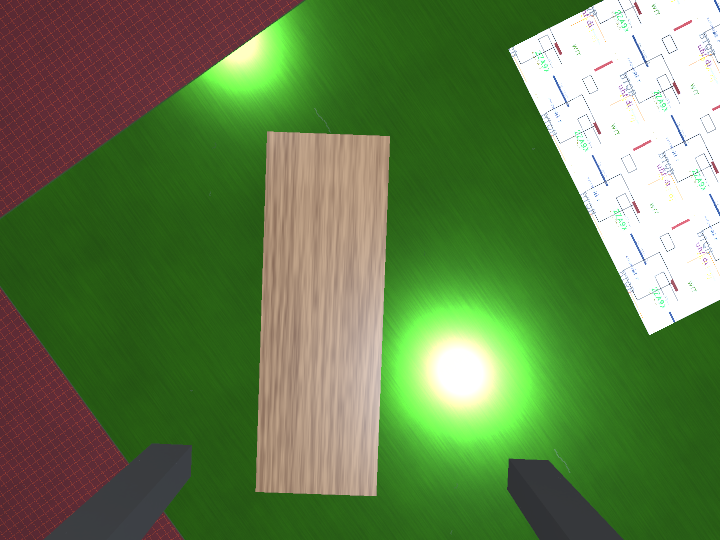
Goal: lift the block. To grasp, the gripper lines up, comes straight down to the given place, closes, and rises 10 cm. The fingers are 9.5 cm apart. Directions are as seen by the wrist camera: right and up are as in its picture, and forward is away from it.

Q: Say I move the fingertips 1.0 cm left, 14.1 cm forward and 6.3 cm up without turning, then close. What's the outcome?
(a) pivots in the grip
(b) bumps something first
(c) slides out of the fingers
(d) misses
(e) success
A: e
